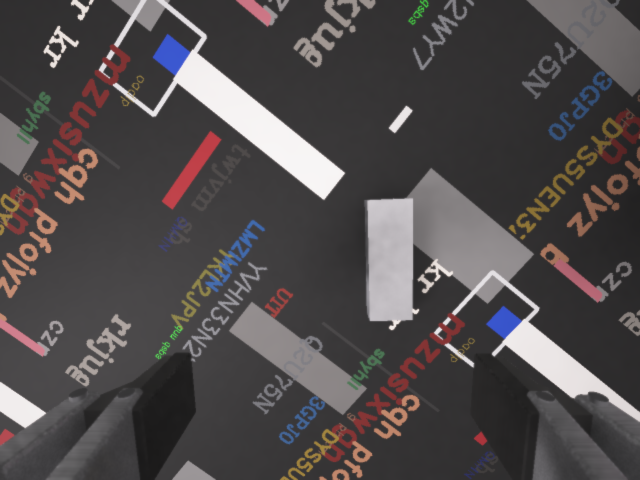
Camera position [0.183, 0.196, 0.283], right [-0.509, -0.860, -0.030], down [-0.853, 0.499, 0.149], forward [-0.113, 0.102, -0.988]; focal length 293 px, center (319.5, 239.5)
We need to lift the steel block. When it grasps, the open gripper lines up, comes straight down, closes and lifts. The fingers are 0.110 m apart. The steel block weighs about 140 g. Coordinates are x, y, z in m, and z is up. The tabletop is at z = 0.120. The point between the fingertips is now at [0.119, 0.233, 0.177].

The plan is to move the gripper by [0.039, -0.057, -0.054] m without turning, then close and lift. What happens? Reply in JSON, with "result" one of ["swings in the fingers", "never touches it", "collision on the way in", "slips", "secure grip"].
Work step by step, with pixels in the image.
Open fingertips: [283, 217] and [486, 215]
Their height above the table: 0.003 m
Way in: clear.
The fingers overlap it by 0.010 m from their tips.
Width at the pads: 0.023 m
Once gripped, the pads press on it head-on.
Weight: about 140 g
Center of mass: [388, 259], 0.024 m horizontally from the middle of where it's gripped
The pads can hold that.
Answer: {"result": "secure grip"}
